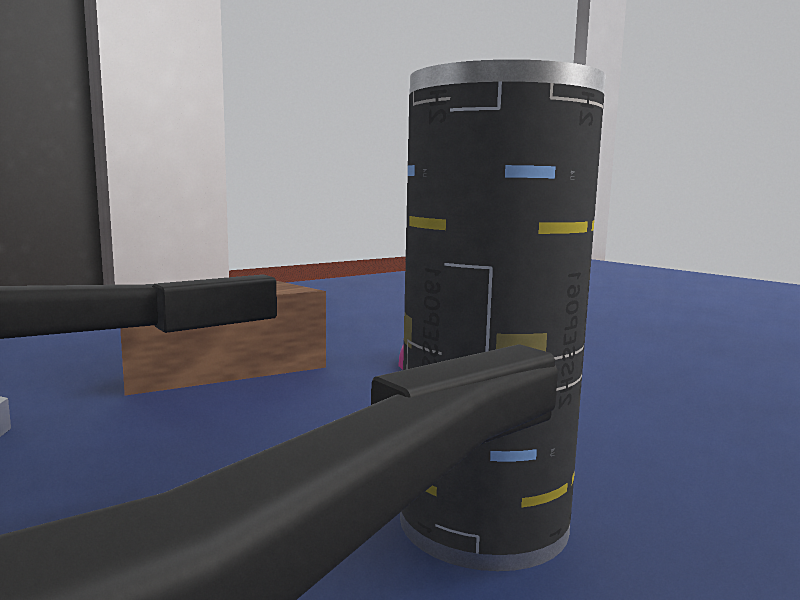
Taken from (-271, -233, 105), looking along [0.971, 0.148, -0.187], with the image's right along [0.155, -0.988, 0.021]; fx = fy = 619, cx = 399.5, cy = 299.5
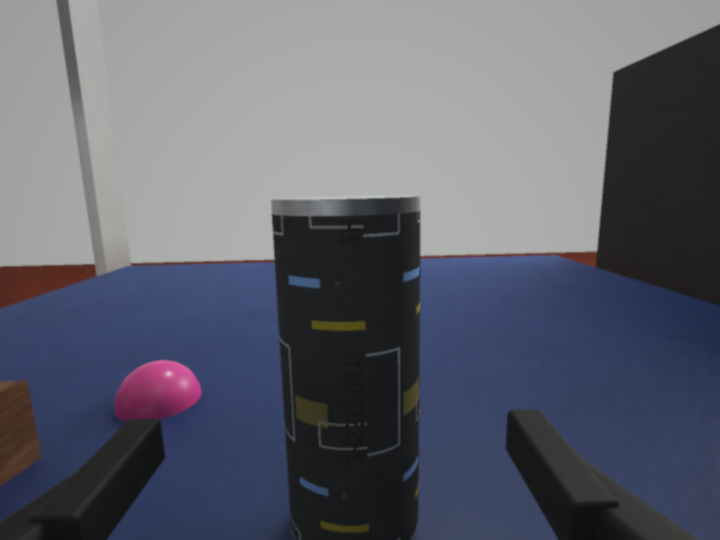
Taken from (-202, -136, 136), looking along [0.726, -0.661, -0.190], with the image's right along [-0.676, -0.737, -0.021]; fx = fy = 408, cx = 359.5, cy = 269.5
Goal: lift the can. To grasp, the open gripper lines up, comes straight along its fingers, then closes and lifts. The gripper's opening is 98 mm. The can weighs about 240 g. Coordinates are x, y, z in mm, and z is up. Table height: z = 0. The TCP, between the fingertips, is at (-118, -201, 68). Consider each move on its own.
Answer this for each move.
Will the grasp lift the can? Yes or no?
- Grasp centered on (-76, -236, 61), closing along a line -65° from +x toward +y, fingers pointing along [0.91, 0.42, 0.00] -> Yes
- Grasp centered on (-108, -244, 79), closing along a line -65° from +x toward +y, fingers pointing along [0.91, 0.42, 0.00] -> No
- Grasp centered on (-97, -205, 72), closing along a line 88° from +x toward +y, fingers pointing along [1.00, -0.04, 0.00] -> No
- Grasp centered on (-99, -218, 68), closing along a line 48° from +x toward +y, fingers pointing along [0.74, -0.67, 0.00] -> No
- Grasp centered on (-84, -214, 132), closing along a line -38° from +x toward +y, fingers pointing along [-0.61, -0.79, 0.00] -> No
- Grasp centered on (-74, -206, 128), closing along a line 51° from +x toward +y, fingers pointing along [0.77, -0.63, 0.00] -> No
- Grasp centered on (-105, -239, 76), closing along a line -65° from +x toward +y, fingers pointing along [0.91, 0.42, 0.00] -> No
